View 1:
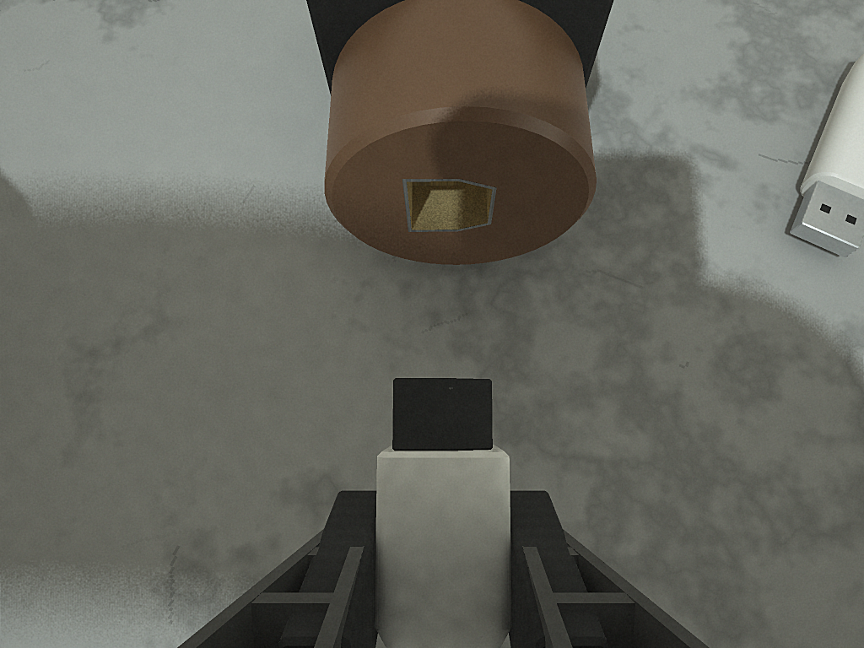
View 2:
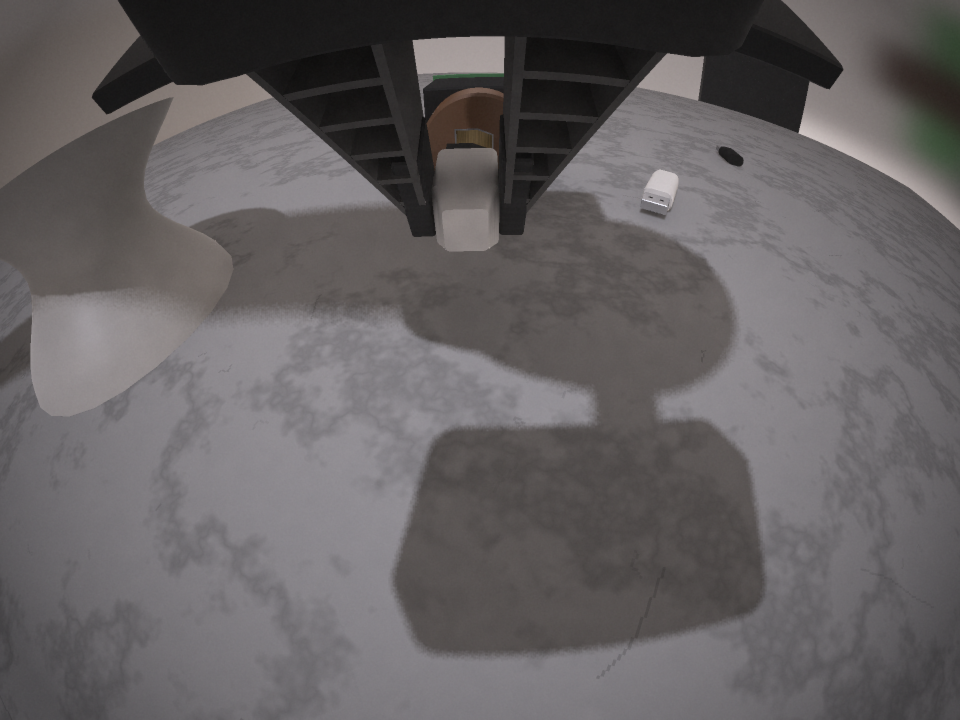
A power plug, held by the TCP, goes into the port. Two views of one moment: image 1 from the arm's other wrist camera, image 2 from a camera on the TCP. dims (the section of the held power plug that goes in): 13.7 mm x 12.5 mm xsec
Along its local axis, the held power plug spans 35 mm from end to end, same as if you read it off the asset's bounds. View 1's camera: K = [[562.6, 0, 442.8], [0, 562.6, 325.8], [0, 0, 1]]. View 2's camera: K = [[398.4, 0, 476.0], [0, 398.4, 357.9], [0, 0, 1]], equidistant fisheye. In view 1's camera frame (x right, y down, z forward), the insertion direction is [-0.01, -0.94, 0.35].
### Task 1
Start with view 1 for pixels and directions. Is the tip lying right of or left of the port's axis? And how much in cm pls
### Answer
0.1 cm left
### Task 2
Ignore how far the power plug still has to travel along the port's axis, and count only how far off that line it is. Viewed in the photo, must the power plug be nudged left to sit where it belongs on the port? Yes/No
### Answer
No
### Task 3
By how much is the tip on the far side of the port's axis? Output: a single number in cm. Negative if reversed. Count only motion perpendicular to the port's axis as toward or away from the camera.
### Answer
-0.3
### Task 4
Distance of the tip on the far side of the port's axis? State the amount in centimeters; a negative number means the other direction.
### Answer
-0.3
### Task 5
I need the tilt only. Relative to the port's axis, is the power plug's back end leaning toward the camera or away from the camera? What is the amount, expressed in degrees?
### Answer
12 degrees away
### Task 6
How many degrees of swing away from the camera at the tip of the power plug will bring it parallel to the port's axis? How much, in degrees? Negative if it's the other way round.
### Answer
12
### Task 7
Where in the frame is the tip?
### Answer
[443, 381]
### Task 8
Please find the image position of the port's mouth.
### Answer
[449, 207]
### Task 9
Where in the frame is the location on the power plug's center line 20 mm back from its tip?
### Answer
[443, 532]
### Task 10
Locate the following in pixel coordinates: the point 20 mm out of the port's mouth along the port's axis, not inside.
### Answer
[451, 323]
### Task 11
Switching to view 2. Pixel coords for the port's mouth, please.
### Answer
[474, 148]
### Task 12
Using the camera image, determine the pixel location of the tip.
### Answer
[469, 162]
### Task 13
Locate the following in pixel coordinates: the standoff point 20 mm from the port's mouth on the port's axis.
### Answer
[473, 162]
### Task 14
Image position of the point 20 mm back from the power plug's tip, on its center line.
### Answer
[467, 197]
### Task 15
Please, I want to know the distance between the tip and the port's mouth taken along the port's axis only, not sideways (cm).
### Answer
3.0
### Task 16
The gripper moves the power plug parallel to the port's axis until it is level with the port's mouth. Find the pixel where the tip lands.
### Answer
[470, 140]
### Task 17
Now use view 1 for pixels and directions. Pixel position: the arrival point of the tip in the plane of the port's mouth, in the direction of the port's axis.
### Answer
[441, 196]
